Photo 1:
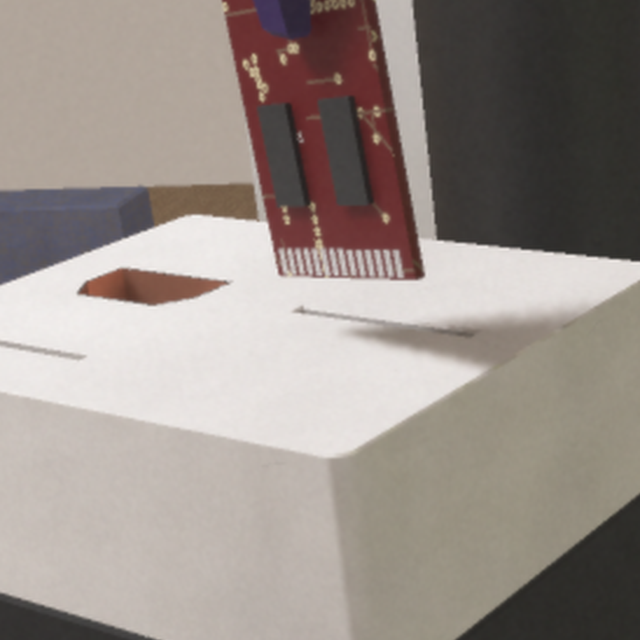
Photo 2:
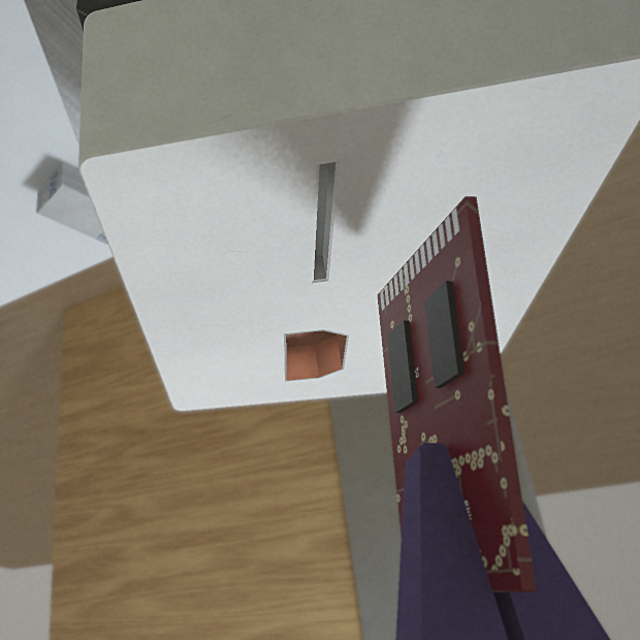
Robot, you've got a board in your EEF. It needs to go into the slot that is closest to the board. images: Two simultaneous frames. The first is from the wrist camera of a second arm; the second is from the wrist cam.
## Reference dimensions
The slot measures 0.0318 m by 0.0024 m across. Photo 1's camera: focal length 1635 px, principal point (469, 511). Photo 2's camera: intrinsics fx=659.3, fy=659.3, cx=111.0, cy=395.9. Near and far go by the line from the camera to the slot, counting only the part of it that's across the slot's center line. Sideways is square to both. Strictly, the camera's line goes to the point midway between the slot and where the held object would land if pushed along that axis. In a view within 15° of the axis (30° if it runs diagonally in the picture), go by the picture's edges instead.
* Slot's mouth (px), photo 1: (383, 320)
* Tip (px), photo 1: (348, 277)
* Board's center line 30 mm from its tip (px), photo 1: (304, 48)
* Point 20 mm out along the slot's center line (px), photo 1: (368, 184)
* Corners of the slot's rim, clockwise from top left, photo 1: (293, 311), (303, 306), (478, 330), (469, 336)
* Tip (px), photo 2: (419, 251)
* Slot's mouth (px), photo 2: (323, 230)
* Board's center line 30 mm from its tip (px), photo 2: (441, 436)
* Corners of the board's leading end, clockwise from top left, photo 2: (464, 195), (476, 195), (385, 293), (377, 293)
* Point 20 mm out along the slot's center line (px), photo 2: (339, 327)
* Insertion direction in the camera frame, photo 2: [0.01, -0.91, 0.42]
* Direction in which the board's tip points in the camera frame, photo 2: [0.02, -0.96, 0.28]
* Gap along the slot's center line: 0.0109 m
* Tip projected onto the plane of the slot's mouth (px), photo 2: (407, 197)
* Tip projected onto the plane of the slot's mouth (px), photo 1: (357, 354)

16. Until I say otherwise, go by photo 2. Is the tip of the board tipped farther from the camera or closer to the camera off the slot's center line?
Closer

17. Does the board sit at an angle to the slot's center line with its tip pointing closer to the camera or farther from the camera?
Closer

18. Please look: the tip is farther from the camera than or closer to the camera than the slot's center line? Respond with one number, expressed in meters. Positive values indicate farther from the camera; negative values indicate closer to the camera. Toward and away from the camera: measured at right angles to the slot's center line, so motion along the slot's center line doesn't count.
-0.0026

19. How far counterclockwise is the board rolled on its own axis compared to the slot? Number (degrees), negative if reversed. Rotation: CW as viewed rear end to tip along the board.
-14

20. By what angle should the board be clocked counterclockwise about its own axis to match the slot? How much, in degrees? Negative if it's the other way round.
14

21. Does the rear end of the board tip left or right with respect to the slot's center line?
Left

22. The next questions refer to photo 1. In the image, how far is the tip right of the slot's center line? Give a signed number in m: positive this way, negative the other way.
-0.0041

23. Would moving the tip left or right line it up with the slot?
Right
